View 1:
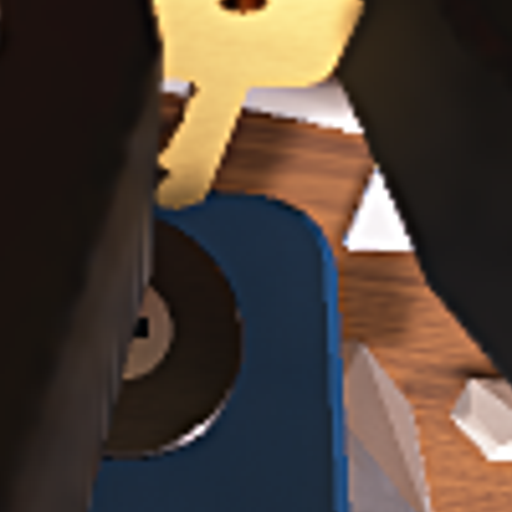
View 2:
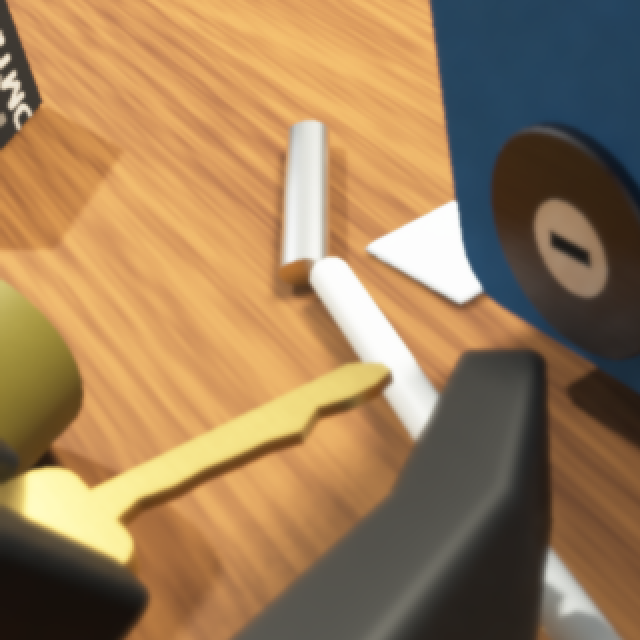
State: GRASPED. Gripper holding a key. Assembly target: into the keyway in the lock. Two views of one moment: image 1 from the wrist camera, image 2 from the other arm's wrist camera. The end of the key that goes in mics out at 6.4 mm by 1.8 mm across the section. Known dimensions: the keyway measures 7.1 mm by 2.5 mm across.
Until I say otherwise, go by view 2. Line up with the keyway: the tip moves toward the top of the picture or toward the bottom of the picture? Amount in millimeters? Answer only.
Up, 2.2 mm

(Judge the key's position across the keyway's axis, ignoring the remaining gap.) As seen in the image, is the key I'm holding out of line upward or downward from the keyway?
downward

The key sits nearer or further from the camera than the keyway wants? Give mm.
Further, 6.1 mm.

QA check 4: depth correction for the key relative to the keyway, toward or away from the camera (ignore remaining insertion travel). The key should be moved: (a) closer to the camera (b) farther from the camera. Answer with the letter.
a

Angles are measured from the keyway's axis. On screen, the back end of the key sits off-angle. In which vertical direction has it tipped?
Up

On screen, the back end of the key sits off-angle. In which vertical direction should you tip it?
Down
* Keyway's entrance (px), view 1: [119, 326]
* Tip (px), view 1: [170, 200]
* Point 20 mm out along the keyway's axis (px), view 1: [134, 265]
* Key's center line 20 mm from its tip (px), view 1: [195, 125]
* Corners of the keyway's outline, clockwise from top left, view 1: [90, 313], [148, 318], [148, 339], [89, 333]
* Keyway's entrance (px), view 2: [570, 249]
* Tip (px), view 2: [388, 371]
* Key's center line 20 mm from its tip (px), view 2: [224, 454]
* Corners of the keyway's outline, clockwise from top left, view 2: [549, 229], [590, 251], [591, 269], [550, 246]
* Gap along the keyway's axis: 25.0 mm
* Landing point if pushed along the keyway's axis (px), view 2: [555, 278]
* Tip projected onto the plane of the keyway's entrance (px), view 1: [146, 282]
